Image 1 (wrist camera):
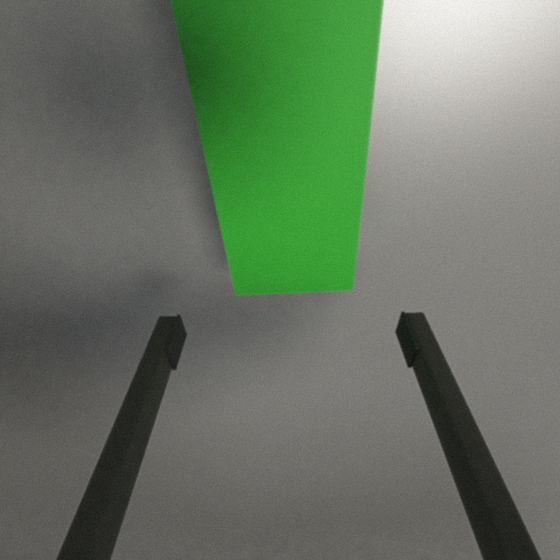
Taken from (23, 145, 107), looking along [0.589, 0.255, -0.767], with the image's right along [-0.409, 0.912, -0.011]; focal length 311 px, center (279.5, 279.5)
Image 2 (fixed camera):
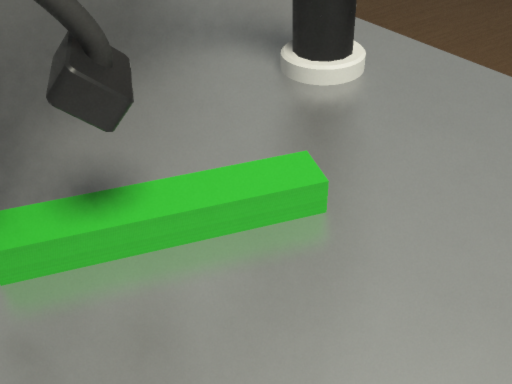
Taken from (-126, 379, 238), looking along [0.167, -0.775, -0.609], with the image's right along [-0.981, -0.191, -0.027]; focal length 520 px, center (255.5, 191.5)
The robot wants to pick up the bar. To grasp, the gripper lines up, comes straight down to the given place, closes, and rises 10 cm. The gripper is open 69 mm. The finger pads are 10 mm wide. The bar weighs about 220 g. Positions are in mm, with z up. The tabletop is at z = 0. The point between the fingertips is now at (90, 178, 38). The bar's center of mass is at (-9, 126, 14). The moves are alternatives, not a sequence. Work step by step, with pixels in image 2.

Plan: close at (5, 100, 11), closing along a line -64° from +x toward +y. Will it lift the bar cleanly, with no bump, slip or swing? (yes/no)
Open fingertips: (155, 164) and (167, 219)
Their height above the table: 11 mm
Way in: a finger hits the bar at (171, 200).
Answer: no

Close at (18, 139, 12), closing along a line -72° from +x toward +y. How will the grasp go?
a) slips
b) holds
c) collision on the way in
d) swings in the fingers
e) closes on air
Open fingertips: (126, 191) and (118, 259)
Their height above the table: 12 mm
Way in: clear.
The fingers overlap it by 16 mm from their tips.
Width at the pads: 41 mm
Once gripped, the pads press on it about 10° from head-on.
Weight: about 220 g
Center of mass: (167, 212), 30 mm horizontally from the middle of where it's gripped
The pads can hold that.
Answer: b
